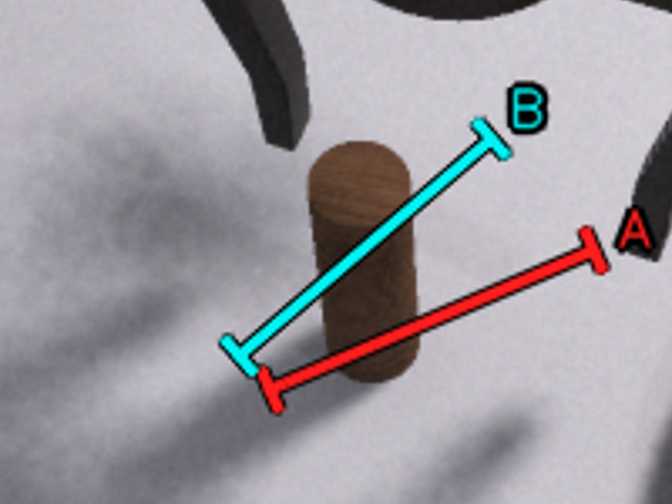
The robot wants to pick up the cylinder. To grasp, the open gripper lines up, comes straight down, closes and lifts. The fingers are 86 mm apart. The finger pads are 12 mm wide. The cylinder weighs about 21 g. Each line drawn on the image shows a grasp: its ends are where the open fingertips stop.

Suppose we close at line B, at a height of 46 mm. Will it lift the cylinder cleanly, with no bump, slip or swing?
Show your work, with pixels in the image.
Open fingertips: (239, 355) and (491, 138)
Way in: clear.
The fingers overlap it by 29 mm from their tips.
Width at the pads: 24 mm
Once gripped, the pads press on it head-on.
Weight: about 21 g
Center of mass: (366, 267), 0 mm horizontally from the middle of where it's gripped
The pads can hold that.
Answer: Yes
